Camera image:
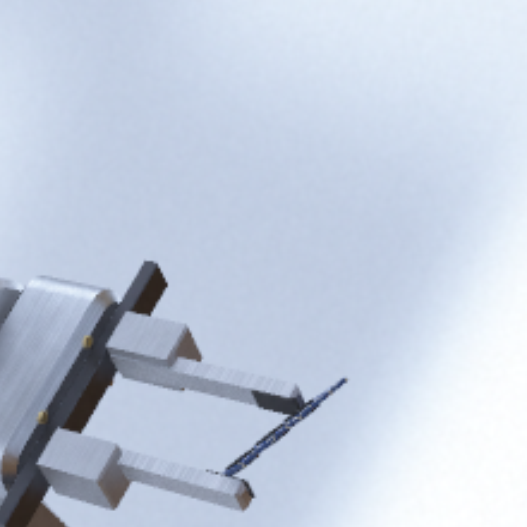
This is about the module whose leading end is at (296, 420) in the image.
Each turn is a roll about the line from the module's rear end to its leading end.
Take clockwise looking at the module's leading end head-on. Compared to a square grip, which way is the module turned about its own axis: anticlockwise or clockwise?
Clockwise
